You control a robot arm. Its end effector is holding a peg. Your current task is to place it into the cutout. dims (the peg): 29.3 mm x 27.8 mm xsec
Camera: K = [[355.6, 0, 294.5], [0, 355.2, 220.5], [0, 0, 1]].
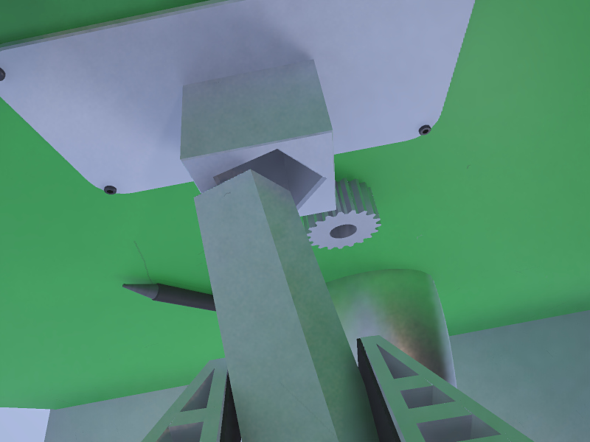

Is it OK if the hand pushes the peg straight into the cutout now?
Not yet. Tilt the peg's rear end 9 degrees left, pivoting on its tip. Twist it 5 degrees counterclockwise, as seen from its rear end. Shift the peg 0.9 cm right and 0.2 cm towards the camera. Then guide it straight in.
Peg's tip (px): [241, 201]
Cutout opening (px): [269, 189]
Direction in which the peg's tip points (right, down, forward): [-0.30, -0.80, 0.52]
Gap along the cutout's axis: 0.2 cm
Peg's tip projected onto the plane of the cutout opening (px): [240, 194]
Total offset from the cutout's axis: 0.9 cm
